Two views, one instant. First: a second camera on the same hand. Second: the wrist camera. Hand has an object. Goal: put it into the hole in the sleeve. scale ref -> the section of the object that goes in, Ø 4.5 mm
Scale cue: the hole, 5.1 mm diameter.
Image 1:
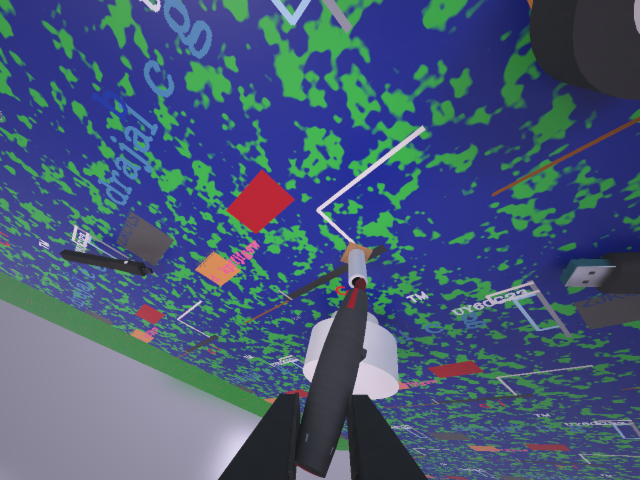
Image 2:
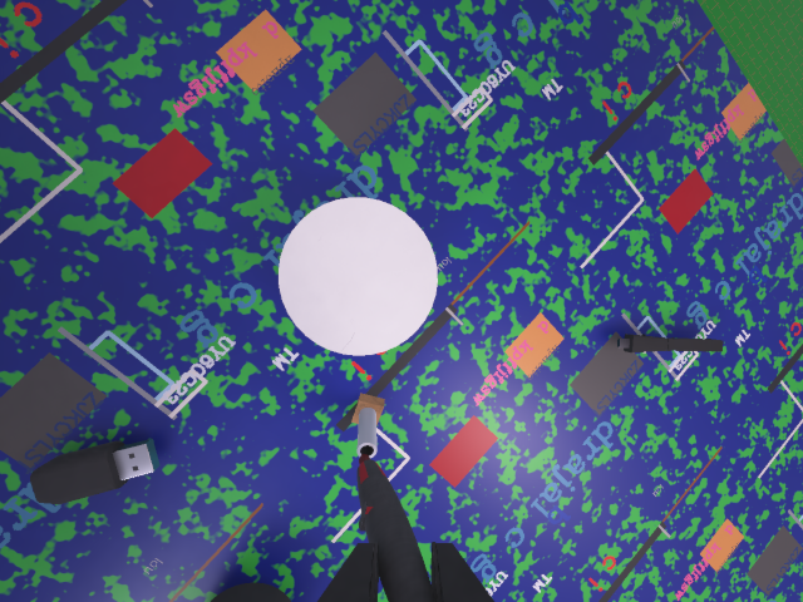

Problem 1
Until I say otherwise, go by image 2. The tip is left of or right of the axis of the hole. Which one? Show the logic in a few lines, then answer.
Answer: Tip at (363, 456), hole at (367, 450)
Gap along the axis ≈ 0.9 mm
Pushed straight in, it lands at (363, 455)
Its miss has a component of 3.6 px left
Scale that way ≈ 2.56 px/mm
Offset = 3.6 / 2.56 = 1.4 mm
=> left
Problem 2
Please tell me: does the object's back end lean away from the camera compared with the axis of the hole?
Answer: no
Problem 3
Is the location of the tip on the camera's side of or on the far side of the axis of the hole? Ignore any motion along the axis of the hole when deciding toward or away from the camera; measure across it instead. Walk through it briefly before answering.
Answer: Image 2: tip at (363, 456), hole at (367, 450)
Image 1: tip at (362, 279), hole at (358, 282)
Let g be the gap along the axis, d the offset away from image 2's camera, and s the offset to the right in image 2
s ≈ -1.4 mm
In image 2 it looks 2.1 mm out along the axis: 0.68 g + 0.73 d + 0.01 s = 2.1
In image 1 it looks -0.9 mm out along the axis: 0.59 g - 0.8 d - 0.13 s = -0.9
Solving: g = 0.9 mm, d = 2.0 mm
=> far side
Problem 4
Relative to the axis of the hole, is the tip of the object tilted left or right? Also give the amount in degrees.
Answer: left, 13 deg
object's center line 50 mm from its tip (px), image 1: (323, 417)
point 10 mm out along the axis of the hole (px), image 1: (358, 298)
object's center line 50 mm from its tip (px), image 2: (405, 579)
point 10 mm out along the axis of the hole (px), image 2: (366, 472)
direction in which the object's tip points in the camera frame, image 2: [-0.32, -0.09, 0.94]
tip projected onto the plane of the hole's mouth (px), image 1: (362, 278)
